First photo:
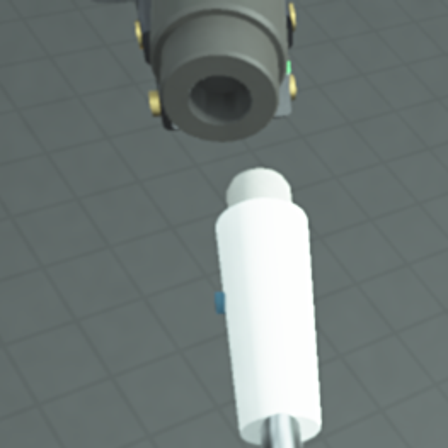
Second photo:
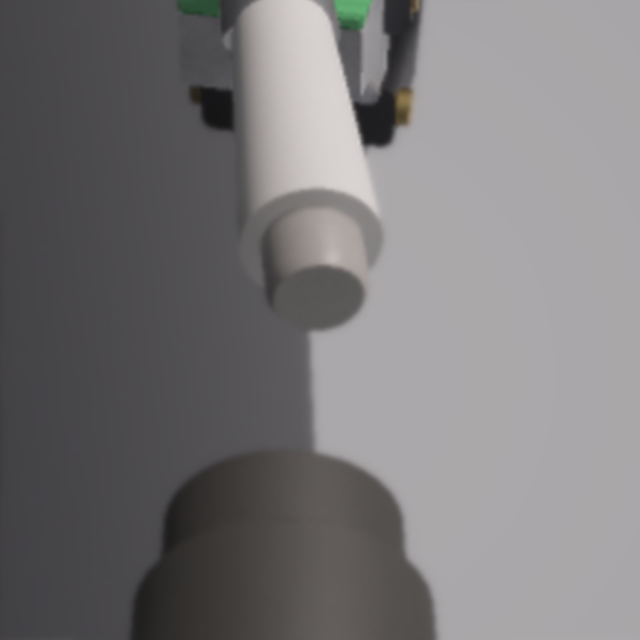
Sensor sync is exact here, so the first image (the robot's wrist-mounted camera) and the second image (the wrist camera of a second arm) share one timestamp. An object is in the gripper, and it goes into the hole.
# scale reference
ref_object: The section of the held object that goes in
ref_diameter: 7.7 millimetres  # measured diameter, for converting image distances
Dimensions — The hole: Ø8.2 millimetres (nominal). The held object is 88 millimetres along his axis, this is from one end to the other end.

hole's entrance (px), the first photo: (220, 100)
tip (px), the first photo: (257, 186)
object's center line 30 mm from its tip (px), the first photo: (278, 408)
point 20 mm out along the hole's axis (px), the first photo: (222, 217)
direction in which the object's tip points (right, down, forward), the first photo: [-0.10, -0.92, 0.38]
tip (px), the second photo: (319, 299)
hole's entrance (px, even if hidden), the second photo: (283, 526)
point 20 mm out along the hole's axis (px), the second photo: (283, 322)
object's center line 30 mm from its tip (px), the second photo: (284, 55)
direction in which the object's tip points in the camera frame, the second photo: [0.08, 0.72, -0.69]
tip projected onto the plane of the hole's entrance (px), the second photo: (323, 479)
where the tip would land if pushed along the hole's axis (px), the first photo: (253, 84)
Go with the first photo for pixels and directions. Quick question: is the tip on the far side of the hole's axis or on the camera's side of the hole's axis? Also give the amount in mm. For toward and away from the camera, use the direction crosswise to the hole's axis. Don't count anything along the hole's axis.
camera's side, 3 mm
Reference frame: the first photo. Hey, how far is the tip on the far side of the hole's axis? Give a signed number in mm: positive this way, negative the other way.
-3
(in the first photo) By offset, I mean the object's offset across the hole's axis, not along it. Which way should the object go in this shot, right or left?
It should go left.
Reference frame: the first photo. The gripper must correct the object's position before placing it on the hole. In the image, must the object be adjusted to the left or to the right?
To the left
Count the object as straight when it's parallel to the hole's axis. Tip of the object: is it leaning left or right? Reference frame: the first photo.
Left.
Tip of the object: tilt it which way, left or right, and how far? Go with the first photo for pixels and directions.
3° to the right
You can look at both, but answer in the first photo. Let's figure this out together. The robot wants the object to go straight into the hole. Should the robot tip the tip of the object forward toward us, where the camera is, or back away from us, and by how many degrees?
Back away from us, 5 degrees.
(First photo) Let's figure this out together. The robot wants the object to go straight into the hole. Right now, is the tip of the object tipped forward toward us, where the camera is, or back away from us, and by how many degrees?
Forward toward us, 5 degrees.
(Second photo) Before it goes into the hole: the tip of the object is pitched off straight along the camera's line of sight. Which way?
Away from the lens
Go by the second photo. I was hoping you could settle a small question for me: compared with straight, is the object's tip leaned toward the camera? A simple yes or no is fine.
No
